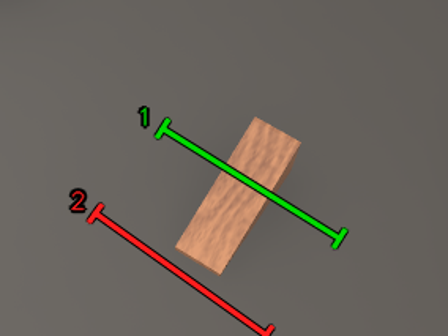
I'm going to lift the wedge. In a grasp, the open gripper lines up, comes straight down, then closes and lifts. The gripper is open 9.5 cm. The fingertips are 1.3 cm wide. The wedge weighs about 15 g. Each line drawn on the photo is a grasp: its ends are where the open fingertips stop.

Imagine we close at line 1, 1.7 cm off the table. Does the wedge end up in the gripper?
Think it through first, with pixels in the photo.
Open fingertips: [162, 128] and [339, 238]
Way in: clear.
The fingers overlap it by 0.5 cm from their tips.
Width at the pads: 2.3 cm
Once gripped, the pads press on it head-on.
Weight: about 15 g
Center of mass: [246, 186], 0.0 cm horizontally from the middle of where it's gripped
The pads can hold that.
Answer: Yes.
